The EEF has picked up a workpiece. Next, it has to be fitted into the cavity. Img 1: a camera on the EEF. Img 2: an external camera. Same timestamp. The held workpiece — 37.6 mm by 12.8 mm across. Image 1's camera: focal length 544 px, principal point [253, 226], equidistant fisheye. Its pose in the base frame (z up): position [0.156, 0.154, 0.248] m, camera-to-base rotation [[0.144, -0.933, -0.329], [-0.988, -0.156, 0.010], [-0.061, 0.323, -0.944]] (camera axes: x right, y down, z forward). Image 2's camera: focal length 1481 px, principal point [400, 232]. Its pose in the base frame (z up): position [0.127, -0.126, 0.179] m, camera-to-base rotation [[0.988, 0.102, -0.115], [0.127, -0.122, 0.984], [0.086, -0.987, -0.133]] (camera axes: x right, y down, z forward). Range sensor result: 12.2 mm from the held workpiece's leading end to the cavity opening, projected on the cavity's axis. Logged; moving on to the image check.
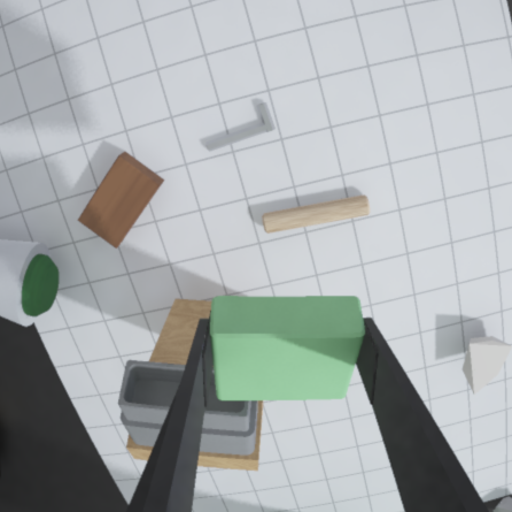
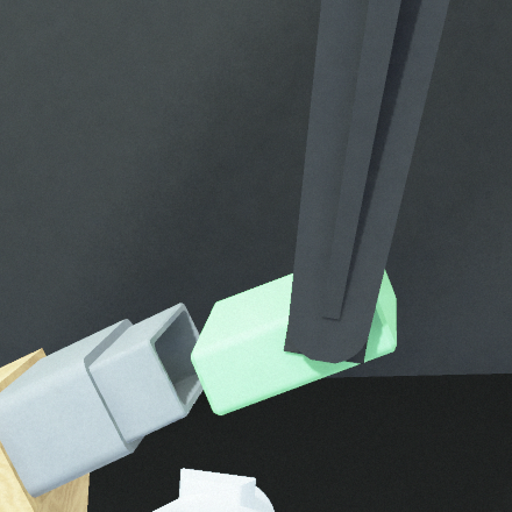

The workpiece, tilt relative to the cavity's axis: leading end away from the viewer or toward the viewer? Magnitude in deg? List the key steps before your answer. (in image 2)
If it were straight, the workpiece would be seen about 77° from end-on
It's seen about 78° from end-on
Its tail end leans 78 - 77 = 1° away from the viewer, so its leading end points toward the viewer
Answer: 1° toward
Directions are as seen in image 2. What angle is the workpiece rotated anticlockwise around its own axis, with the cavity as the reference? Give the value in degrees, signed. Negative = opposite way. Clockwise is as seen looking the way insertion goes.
+4
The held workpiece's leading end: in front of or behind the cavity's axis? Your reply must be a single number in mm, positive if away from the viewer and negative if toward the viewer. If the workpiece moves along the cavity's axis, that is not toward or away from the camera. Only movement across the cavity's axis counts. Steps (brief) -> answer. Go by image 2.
Image 2: leading end at [214, 357], cavity at [185, 355]
Image 1: leading end at [281, 382], cavity at [184, 388]
Let g be the gap along the axis, d the offset away from image 2's camera, and s the offset downward in image 2
s ≈ 2.8 mm
In image 2 it looks 4.7 mm out along the axis: 0.97 g + 0.24 d = 4.7
In image 1 it looks 27.7 mm across the axis (right is positive): -0.87 d + 0.48 s = 27.7
Solving: g = 12.3 mm, d = -30.3 mm
Answer: -30.3
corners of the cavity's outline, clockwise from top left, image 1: [130, 363], [247, 373], [243, 413], [122, 401]
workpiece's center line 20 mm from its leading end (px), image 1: [284, 346]
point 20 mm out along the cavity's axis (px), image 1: [177, 360]
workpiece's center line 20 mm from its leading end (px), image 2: [313, 320]
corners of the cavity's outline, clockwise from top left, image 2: [185, 308], [213, 364], [184, 408], [152, 344]
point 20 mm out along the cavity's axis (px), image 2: [271, 314]
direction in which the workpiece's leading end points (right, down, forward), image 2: [-0.93, 0.35, 0.06]
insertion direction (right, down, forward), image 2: [-0.90, 0.42, 0.07]
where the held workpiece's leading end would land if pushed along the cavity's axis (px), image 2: [156, 384]
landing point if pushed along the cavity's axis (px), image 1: [279, 398]
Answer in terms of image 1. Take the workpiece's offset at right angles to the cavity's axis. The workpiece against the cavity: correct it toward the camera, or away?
away
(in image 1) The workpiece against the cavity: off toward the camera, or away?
toward the camera
